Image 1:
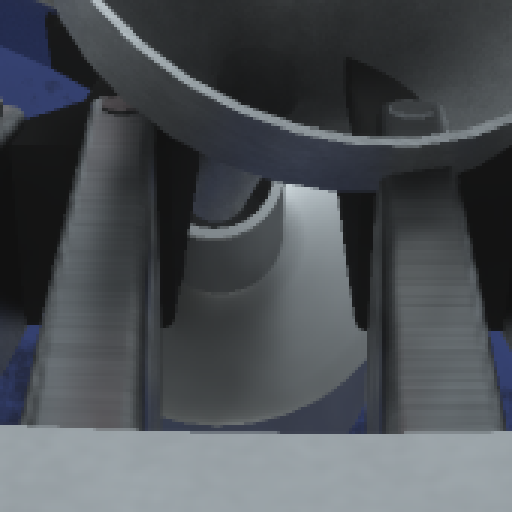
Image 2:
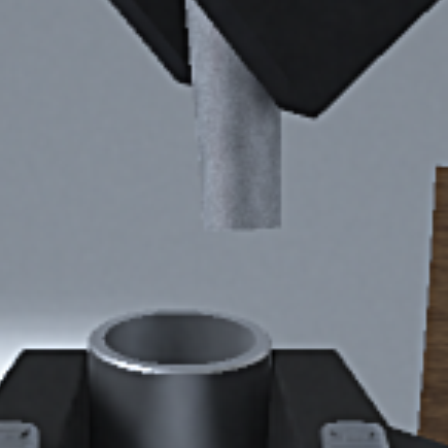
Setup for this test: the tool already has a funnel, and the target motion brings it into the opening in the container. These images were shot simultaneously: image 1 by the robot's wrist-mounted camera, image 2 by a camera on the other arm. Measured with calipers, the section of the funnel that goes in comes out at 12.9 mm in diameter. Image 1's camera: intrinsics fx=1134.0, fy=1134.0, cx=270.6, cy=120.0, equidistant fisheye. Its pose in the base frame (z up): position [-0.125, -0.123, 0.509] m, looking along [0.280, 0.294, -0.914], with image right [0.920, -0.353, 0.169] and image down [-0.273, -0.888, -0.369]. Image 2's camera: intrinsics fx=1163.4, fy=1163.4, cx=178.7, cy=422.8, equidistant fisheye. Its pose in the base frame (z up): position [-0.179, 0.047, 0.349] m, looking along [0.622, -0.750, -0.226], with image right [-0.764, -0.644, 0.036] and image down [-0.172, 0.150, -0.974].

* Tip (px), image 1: (214, 191)
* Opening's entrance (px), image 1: (214, 174)
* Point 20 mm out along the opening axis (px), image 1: (210, 119)
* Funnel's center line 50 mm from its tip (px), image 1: (280, 32)
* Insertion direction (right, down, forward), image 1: [-0.01, 0.48, 0.88]
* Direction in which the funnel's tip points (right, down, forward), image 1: [-0.20, 0.43, 0.88]
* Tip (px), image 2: (242, 227)
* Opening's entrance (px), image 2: (180, 337)
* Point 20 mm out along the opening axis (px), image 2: (182, 190)
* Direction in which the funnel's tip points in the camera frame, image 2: [0.05, 0.97, 0.23]
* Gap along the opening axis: 13.9 mm
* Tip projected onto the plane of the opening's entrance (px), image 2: (239, 325)
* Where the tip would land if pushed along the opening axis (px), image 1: (217, 225)

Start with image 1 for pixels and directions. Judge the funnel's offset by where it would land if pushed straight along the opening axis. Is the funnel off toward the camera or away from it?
toward

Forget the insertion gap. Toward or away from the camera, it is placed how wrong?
Too much toward the camera

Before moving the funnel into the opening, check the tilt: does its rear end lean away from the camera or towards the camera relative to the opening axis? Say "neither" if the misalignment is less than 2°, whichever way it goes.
Towards

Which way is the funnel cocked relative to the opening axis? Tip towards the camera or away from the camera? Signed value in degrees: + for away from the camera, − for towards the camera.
+3

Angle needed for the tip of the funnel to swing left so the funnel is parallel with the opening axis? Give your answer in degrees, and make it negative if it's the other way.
-11

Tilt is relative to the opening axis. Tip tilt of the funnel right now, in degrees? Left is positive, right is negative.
+11°
